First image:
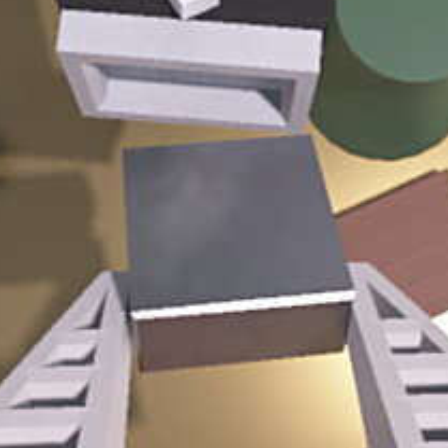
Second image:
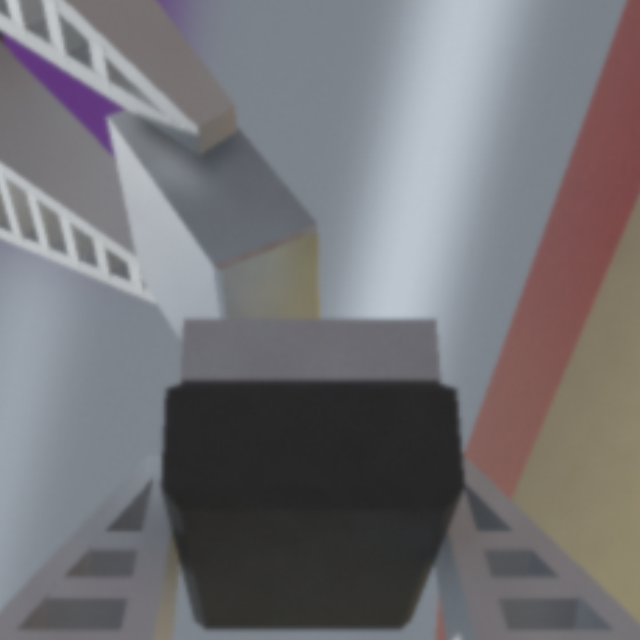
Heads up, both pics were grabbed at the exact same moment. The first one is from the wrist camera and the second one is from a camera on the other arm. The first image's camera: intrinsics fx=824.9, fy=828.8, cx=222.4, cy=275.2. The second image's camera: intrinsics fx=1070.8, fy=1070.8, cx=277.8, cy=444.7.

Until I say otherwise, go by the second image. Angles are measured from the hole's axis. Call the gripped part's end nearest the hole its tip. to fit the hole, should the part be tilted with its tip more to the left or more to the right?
left
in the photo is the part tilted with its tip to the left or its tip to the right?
right
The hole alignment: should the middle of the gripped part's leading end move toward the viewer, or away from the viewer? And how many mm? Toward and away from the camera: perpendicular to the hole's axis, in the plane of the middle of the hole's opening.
7.0 mm toward
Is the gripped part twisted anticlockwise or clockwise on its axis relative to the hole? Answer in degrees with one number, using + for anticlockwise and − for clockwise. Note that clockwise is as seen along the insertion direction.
0
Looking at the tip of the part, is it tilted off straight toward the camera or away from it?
Toward
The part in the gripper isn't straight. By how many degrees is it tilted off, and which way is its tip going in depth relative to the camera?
12°, tip toward the camera
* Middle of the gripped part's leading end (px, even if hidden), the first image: (217, 171)
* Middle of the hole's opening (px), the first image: (190, 95)
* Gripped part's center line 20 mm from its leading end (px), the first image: (229, 248)
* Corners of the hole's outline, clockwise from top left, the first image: (91, 67), (285, 83), (279, 121), (104, 107)
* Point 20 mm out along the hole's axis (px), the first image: (180, 190)
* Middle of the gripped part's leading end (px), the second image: (274, 333)
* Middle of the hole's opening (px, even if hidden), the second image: (305, 412)
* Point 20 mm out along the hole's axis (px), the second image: (303, 290)
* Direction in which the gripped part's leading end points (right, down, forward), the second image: [0.47, 0.70, -0.54]
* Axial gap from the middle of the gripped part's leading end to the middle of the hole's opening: 16.9 mm
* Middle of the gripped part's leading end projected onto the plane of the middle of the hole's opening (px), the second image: (274, 434)
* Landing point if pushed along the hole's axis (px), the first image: (225, 89)
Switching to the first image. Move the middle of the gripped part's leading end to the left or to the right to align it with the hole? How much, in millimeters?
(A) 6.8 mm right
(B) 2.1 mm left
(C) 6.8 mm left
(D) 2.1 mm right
C
